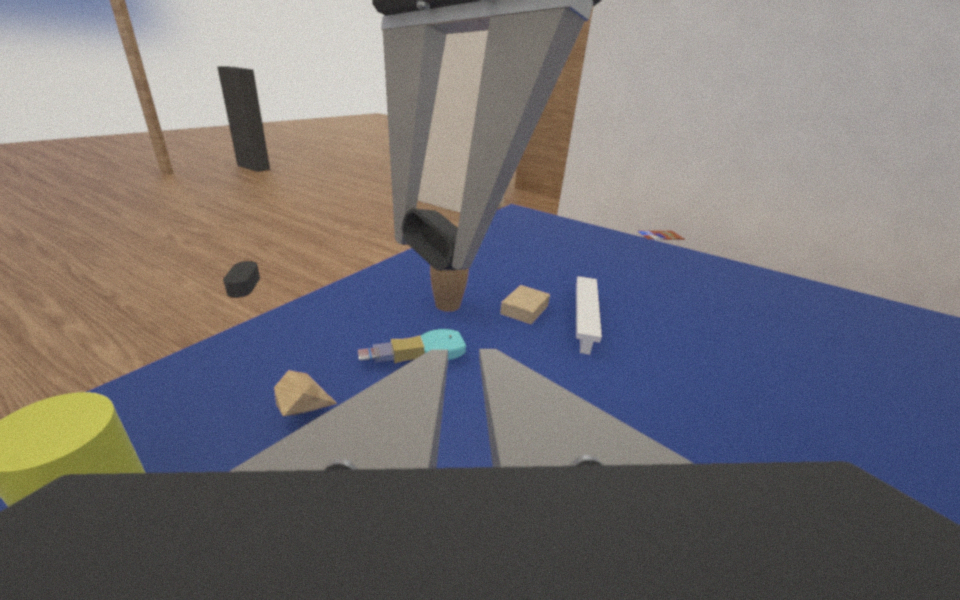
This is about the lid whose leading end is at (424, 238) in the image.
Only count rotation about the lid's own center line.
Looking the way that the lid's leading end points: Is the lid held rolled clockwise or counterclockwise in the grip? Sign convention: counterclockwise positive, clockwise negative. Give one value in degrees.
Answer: 14.7
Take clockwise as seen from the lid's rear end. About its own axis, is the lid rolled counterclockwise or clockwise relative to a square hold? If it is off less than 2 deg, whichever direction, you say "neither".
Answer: Counterclockwise
